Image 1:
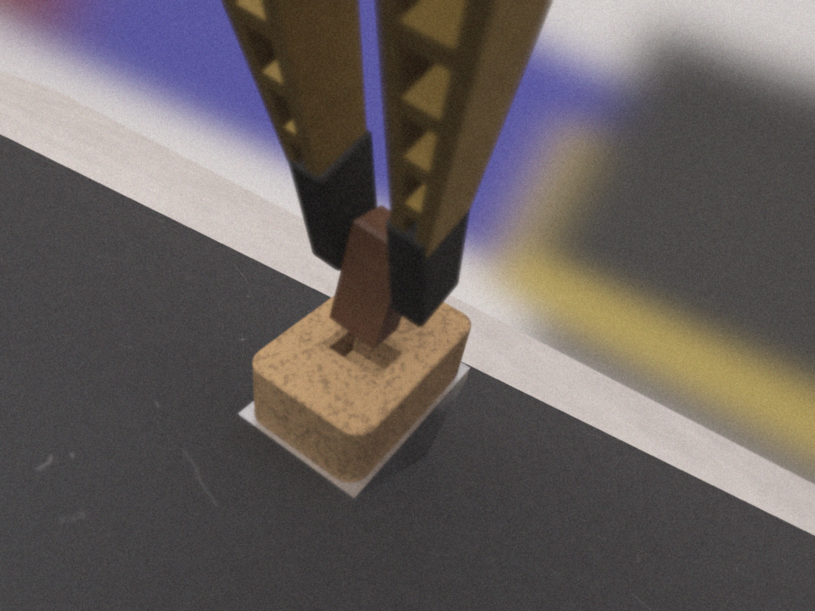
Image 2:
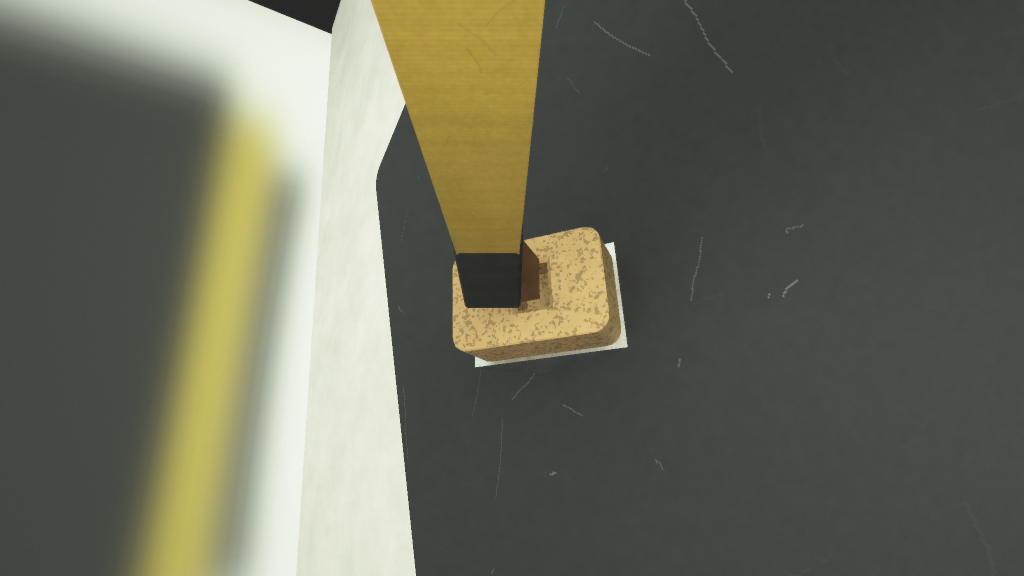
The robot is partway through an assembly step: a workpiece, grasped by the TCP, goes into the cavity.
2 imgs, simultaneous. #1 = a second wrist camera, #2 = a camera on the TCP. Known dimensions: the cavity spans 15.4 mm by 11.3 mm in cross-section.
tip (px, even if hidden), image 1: (362, 326)
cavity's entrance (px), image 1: (366, 346)
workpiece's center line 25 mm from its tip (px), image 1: (385, 250)
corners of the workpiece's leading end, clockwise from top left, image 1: (333, 320), (353, 305), (391, 331), (372, 348)
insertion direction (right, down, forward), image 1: [-0.14, 0.74, 0.65]
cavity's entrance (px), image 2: (530, 285)
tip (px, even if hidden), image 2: (525, 282)
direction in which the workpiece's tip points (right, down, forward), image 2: [0.42, 0.40, 0.81]
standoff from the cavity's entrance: 7 mm
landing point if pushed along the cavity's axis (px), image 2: (533, 289)
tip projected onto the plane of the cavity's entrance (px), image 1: (360, 344)
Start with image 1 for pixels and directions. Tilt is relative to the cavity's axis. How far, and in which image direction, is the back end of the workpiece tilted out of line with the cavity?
7° to the right
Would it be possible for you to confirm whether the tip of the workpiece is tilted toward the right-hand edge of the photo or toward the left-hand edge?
It is tilted toward the left-hand edge.
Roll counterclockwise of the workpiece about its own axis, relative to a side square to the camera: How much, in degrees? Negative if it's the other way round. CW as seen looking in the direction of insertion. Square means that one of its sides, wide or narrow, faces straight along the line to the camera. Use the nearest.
-26
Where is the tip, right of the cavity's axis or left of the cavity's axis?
left
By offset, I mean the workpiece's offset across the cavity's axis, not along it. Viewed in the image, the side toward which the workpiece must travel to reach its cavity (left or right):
Right
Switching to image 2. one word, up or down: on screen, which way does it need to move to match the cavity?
up
